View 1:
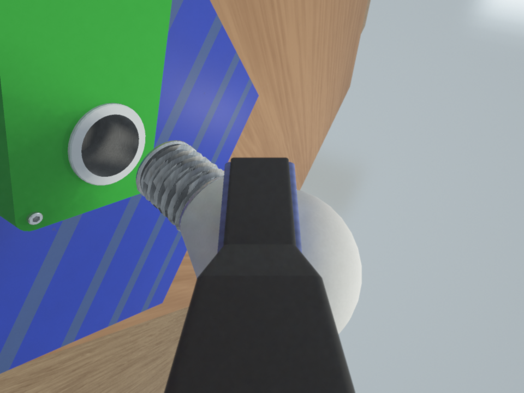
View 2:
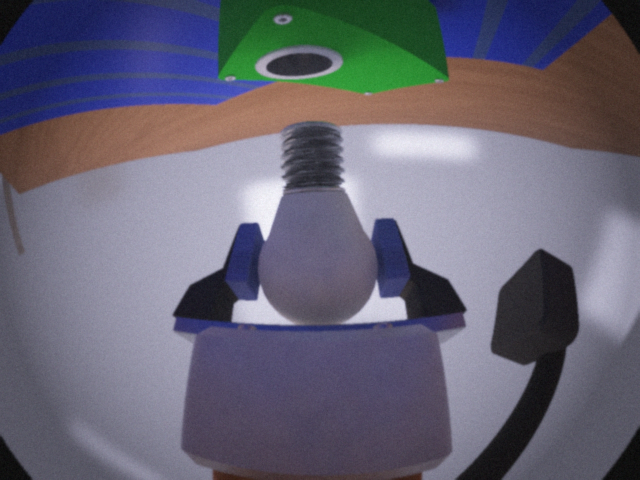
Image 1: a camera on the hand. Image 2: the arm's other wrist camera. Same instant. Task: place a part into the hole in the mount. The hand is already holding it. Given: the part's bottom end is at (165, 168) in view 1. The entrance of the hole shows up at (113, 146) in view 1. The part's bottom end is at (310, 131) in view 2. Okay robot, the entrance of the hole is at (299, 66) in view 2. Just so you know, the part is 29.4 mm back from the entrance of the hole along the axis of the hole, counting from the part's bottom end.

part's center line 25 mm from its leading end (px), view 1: (209, 207)
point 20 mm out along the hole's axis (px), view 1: (149, 164)
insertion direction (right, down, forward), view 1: [-0.87, -0.40, 0.27]
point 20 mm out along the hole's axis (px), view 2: (302, 110)
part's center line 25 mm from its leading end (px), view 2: (314, 192)
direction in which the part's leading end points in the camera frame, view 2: [-0.05, -0.99, -0.13]
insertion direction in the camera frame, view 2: [-0.06, -0.93, -0.36]
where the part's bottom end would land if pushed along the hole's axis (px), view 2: (306, 65)
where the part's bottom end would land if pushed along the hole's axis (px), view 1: (109, 141)
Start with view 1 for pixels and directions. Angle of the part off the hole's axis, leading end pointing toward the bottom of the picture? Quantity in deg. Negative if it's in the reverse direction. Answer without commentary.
-13
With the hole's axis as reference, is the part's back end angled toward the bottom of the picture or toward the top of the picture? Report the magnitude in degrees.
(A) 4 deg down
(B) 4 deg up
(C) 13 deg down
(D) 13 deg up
C
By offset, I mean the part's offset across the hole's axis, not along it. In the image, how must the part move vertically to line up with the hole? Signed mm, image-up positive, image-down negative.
-1 mm
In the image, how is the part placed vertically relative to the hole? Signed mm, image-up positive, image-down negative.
+1 mm
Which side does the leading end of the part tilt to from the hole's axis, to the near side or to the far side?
far side
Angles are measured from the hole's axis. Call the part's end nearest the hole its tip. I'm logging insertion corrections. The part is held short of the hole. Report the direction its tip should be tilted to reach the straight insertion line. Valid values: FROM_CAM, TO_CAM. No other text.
TO_CAM
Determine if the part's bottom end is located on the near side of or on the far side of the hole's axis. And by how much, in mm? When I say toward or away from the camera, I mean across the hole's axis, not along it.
3 mm to the near side
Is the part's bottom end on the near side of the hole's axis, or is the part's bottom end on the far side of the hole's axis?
near side
